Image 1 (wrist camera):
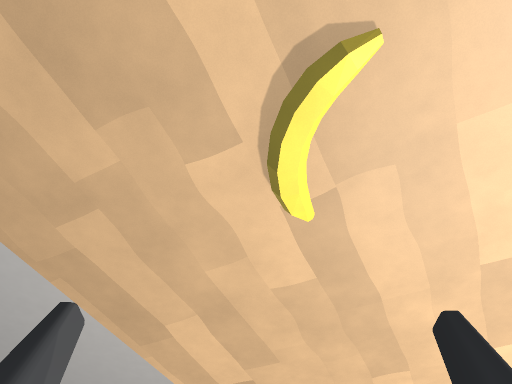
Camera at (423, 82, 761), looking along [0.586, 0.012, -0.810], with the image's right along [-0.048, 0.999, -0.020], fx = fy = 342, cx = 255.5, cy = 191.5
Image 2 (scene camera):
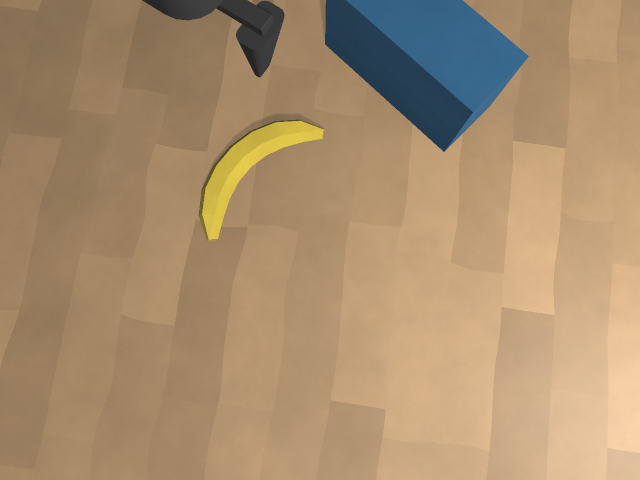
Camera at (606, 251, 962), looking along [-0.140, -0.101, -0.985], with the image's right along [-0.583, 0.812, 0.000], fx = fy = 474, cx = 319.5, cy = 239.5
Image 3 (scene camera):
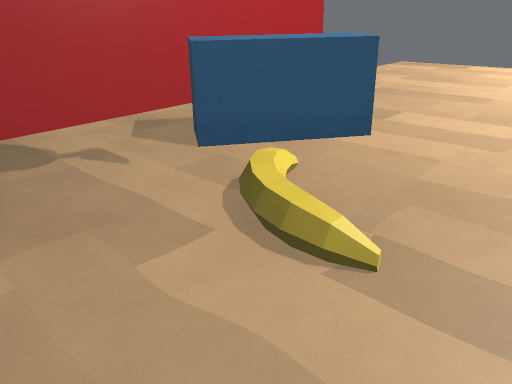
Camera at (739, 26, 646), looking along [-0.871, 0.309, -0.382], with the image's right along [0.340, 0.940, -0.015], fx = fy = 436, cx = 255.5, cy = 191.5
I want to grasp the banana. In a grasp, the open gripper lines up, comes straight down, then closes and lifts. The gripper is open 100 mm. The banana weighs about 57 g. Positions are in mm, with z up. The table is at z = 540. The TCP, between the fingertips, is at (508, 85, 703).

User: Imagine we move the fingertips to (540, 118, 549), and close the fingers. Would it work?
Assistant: Yes.
